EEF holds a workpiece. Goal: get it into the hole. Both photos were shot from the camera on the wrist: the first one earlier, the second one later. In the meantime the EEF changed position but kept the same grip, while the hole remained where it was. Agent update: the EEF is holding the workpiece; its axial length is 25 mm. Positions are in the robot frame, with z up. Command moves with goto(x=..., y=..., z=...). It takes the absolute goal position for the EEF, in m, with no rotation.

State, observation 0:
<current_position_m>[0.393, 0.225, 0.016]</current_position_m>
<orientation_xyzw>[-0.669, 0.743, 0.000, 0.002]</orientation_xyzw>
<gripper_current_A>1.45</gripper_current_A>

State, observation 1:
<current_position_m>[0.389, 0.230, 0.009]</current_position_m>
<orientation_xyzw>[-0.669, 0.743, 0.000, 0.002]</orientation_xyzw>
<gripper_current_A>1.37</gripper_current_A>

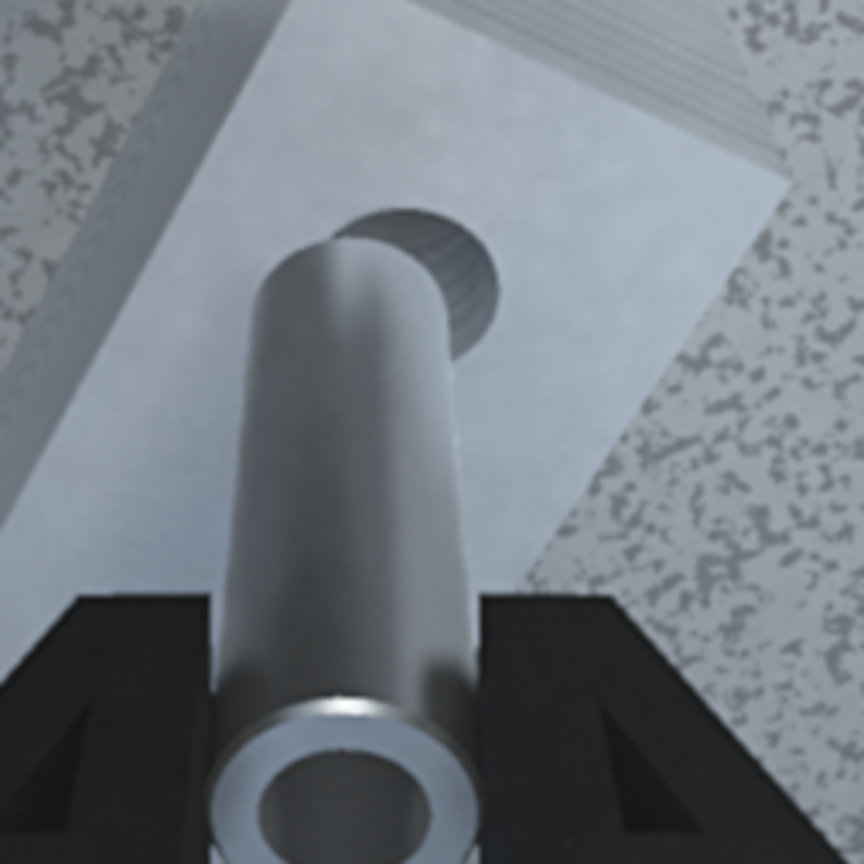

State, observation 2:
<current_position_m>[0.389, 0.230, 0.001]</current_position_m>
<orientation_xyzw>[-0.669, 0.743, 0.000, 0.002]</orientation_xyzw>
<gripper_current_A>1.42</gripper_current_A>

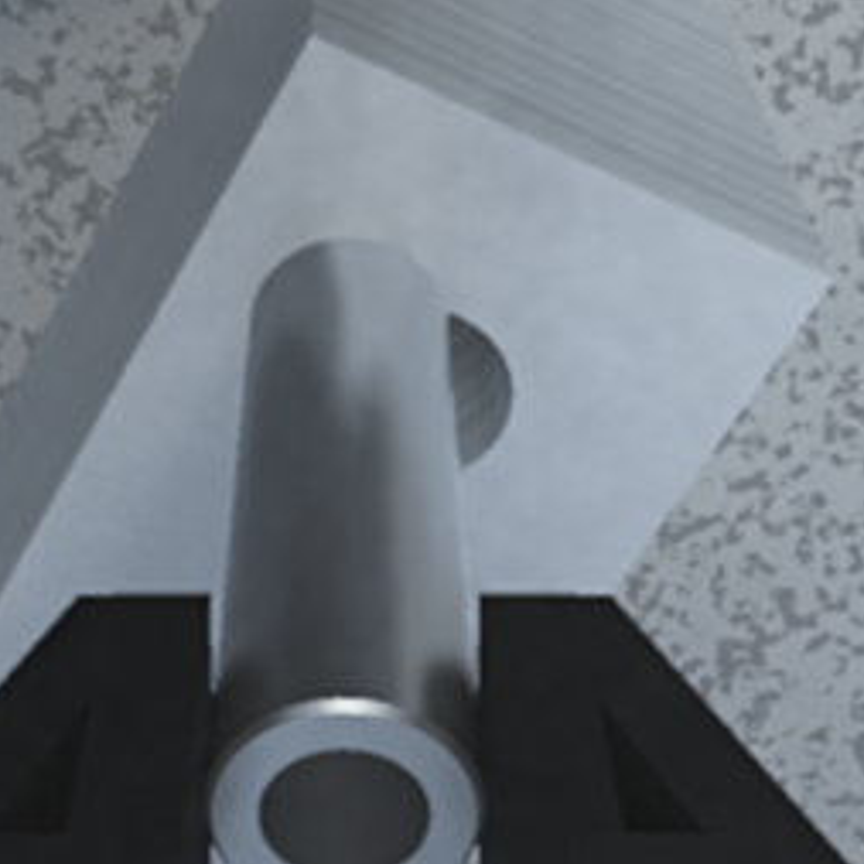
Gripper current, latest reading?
1.42 A
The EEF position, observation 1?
[0.389, 0.230, 0.009]
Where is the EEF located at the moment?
[0.389, 0.230, 0.001]
